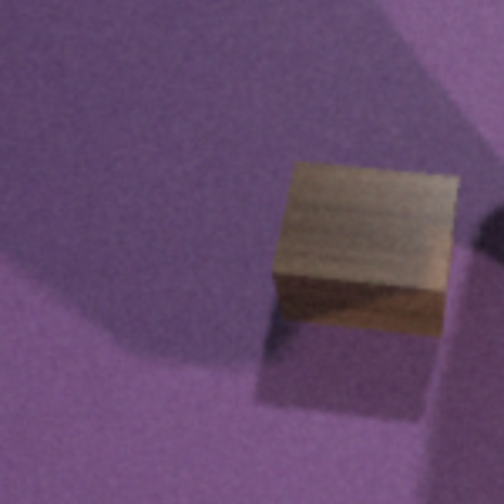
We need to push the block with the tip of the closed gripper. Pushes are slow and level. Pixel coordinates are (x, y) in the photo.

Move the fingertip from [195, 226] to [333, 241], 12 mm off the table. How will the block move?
It slides along with almost no turn.
